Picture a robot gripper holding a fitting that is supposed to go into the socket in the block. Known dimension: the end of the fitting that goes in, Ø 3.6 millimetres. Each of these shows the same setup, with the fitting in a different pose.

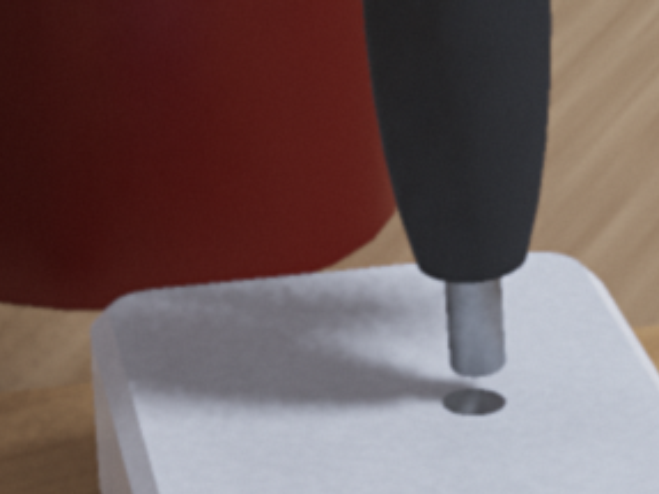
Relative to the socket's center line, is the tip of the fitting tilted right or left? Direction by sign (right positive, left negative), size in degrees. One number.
3
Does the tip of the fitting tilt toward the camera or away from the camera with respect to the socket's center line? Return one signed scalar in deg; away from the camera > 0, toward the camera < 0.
2
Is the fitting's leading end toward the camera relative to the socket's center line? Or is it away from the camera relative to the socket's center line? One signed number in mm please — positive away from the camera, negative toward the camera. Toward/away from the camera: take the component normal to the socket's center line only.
1.1
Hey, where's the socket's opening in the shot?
x=474, y=402
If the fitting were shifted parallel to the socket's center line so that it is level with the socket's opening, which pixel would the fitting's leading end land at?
x=477, y=394
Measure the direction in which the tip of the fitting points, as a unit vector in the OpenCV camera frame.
[0.12, 0.83, 0.54]

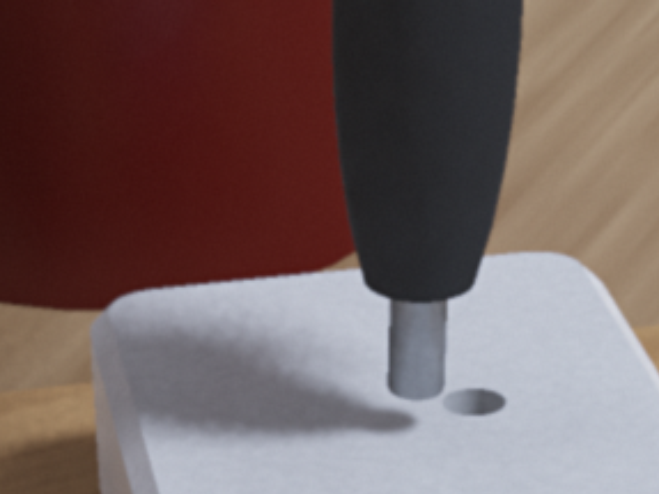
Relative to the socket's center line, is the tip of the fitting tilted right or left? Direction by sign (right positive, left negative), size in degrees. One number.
-2
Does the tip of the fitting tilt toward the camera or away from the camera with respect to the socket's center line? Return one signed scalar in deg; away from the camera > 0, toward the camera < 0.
1
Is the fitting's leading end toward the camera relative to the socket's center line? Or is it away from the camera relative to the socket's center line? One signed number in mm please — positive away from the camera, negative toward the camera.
-3.2
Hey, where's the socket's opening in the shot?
x=474, y=402
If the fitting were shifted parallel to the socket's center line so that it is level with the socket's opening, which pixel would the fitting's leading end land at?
x=416, y=425
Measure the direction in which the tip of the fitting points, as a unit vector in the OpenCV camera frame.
[0.03, 0.85, 0.53]

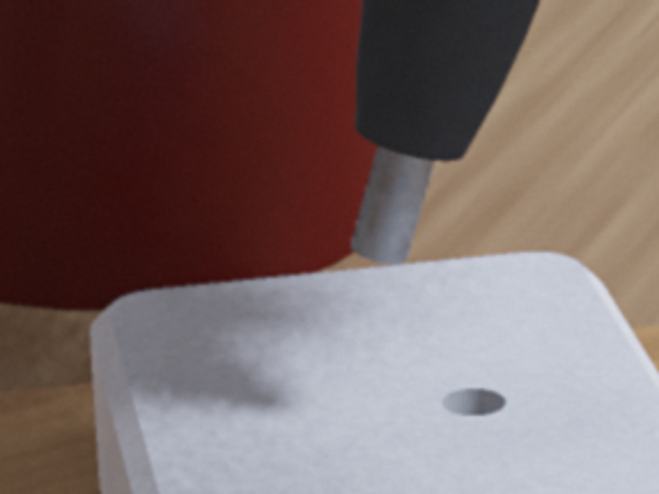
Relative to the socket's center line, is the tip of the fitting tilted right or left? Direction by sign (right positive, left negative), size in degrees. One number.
-16
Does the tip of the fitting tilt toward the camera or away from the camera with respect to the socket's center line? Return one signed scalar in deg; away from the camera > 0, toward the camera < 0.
-5
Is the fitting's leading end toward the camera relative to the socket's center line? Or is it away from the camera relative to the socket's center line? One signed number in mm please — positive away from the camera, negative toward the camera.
-1.7
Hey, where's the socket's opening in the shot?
x=474, y=402
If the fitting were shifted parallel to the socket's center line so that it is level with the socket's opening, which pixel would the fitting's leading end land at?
x=380, y=415
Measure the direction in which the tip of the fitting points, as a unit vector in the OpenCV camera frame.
[-0.22, 0.87, 0.45]

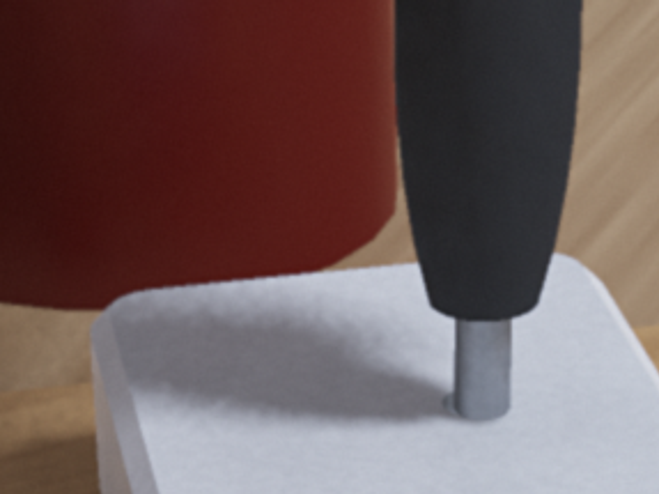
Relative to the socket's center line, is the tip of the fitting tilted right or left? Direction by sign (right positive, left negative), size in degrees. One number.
-1
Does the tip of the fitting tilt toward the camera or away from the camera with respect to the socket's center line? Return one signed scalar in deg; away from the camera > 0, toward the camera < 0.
-1
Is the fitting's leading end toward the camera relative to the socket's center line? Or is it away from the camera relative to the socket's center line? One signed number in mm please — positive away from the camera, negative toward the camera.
-1.4
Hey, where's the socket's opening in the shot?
x=474, y=402
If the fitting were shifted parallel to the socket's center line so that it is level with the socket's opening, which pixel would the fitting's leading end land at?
x=482, y=411
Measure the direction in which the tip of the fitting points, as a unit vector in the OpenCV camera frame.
[0.05, 0.87, 0.50]

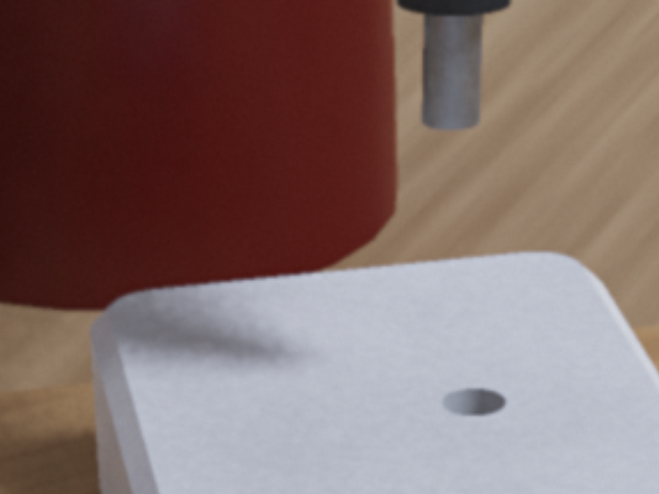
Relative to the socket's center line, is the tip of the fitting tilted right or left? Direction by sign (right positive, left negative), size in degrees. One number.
-1
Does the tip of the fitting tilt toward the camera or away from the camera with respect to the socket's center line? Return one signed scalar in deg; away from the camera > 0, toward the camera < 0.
-6
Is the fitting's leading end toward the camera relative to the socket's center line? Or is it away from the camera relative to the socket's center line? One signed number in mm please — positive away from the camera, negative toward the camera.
3.6
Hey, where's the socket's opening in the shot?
x=474, y=402
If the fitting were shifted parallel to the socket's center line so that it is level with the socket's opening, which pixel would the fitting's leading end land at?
x=450, y=377
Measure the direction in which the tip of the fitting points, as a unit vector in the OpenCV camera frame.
[0.02, 0.91, 0.42]

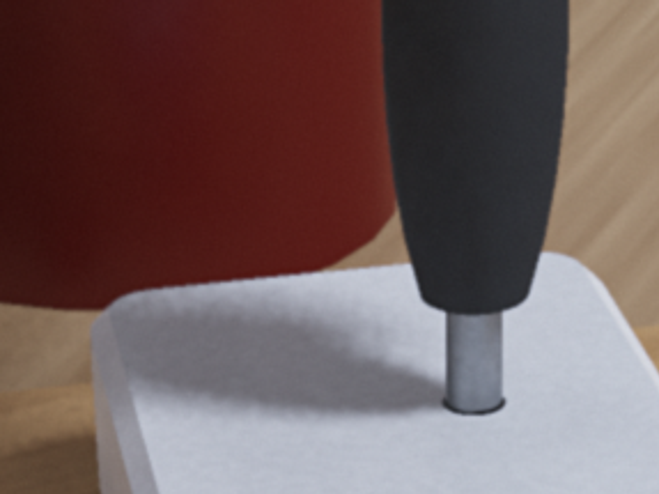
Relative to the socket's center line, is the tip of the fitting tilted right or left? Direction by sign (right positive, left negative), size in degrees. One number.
0
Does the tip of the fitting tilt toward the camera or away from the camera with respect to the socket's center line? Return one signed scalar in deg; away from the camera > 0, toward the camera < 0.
0
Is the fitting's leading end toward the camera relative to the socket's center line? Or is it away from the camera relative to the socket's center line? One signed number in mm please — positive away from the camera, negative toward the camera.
0.0
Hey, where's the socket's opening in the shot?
x=474, y=402
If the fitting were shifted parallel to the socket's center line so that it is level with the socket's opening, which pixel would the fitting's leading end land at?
x=474, y=402
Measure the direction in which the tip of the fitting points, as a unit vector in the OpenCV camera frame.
[0.06, 0.86, 0.51]

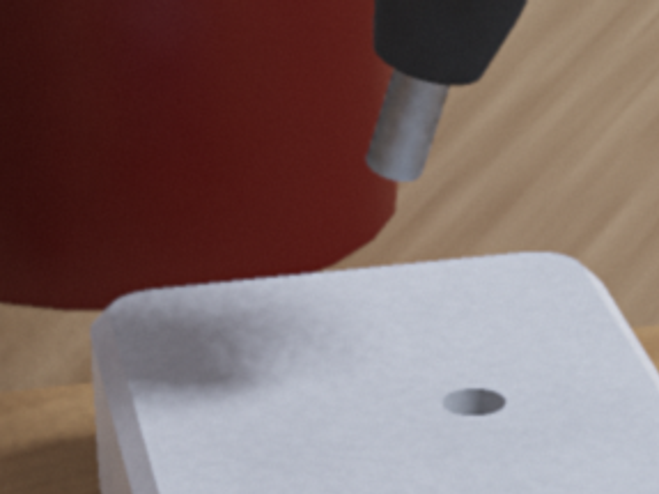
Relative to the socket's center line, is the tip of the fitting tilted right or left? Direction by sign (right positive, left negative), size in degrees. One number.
-17
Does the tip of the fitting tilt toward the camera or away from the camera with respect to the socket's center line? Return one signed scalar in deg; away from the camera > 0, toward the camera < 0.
4
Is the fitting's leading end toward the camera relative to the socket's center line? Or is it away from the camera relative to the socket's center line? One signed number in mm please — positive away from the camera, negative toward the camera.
0.1
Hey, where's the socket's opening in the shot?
x=474, y=402
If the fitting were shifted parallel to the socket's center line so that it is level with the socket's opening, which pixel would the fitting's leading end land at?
x=396, y=402
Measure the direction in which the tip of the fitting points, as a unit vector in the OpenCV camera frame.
[-0.22, 0.79, 0.58]

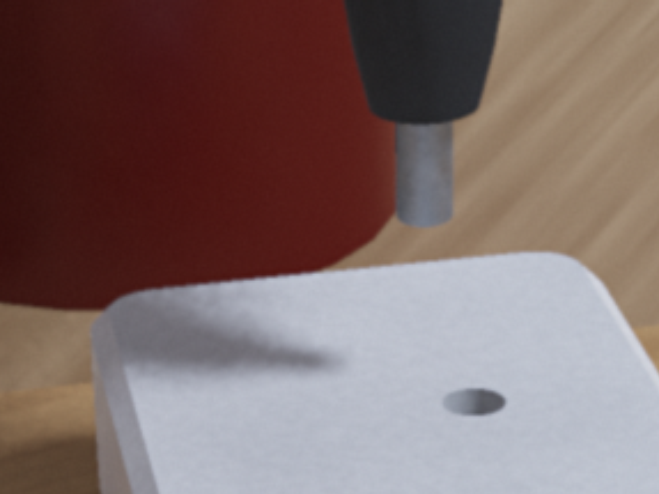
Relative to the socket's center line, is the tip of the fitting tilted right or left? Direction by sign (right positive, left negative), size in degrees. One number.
0
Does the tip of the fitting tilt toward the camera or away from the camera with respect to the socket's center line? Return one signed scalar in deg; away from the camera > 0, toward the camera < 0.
0
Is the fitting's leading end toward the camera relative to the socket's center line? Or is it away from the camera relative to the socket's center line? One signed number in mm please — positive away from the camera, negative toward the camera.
3.9
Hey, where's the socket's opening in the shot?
x=474, y=402
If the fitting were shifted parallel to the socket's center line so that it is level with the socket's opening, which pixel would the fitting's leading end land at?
x=425, y=375
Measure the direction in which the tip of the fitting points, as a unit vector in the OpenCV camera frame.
[0.06, 0.86, 0.51]
